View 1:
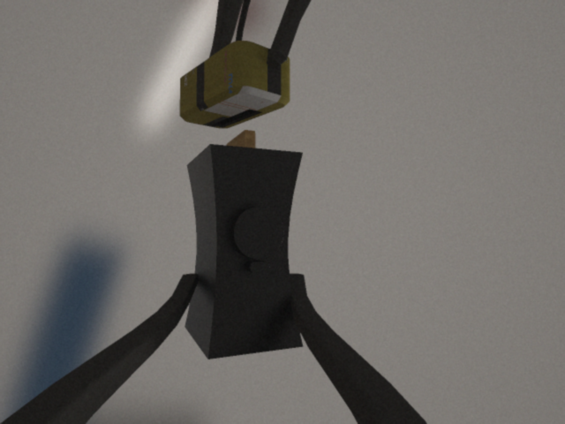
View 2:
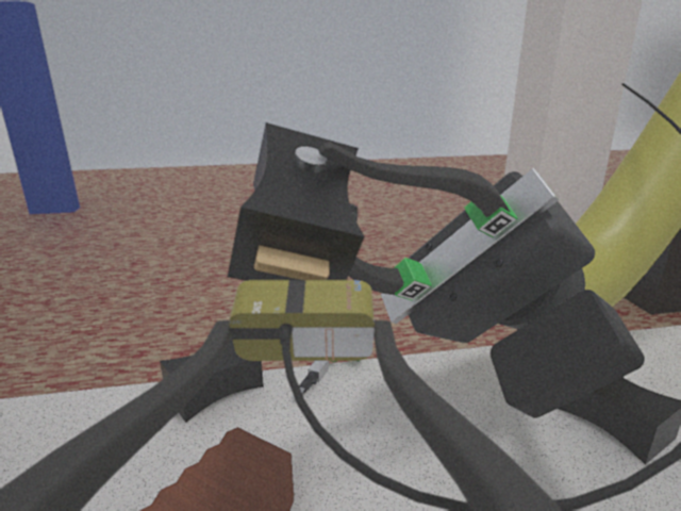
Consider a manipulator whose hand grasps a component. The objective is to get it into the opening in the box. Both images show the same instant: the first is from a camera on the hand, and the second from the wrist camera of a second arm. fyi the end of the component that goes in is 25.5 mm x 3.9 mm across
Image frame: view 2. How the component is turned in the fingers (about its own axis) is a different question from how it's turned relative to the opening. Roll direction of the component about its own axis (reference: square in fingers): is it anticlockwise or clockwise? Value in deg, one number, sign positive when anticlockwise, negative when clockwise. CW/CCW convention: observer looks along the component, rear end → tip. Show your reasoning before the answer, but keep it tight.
Across its tip, its midline runs from (256, 265) to (325, 280)
Square in the fingers, that would run from (261, 256) to (319, 289)
So it's rolled about 22° clockwise
Final answer: -22
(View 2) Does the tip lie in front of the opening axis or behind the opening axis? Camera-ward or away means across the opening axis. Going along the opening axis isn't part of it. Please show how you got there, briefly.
View 2: tip at (291, 273), opening at (290, 291)
View 1: tip at (239, 137), opening at (235, 119)
Let g be the gap along the axis, d the offset away from view 2's camera, and s the offset to the right in view 2
s ≈ -0.5 mm
In view 2 it looks 6.3 mm out along the axis: 0.7 g - 0.71 d = 6.3
In view 1 it looks 1.8 mm across the axis (right is positive): -0.91 d + 0.41 s = 1.8
Solving: g = 6.8 mm, d = -2.2 mm
Final answer: in front
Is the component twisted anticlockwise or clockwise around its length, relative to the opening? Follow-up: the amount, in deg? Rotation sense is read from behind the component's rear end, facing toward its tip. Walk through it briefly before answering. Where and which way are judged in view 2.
Across its tip, its midline runs from (256, 265) to (325, 280)
Matched to the opening, that would run from (256, 273) to (326, 273)
So it's rolled about 17° anticlockwise
Final answer: anticlockwise, 17°
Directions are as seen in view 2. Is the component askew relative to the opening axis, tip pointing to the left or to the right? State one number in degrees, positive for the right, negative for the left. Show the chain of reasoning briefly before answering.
Tip at (291, 273)
50 mm back along its center line: (301, 195)
If it were straight, that would be at (301, 195)
The difference has a component of 0.0 px to the right
At about 2.34 px/mm, that's 0.0 / 2.34 = 0.0 mm
Its rear end leans asin(0.0 / 50) = 0° that way
Final answer: 0
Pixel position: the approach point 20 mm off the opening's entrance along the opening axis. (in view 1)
(234, 171)
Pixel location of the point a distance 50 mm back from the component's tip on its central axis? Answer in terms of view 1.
(238, 268)
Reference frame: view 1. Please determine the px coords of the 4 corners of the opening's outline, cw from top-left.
(213, 125), (250, 109), (260, 112), (222, 127)
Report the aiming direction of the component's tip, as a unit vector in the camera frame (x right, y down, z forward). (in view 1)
[0.00, -1.00, 0.05]
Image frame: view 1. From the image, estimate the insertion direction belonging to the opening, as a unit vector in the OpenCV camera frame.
[0.00, -1.00, 0.05]
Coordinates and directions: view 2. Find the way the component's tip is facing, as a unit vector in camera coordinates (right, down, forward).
[0.00, 0.64, -0.77]
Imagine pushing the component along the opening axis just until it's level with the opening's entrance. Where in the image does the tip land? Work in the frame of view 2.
(289, 287)
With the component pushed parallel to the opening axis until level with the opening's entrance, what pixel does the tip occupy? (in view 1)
(239, 120)
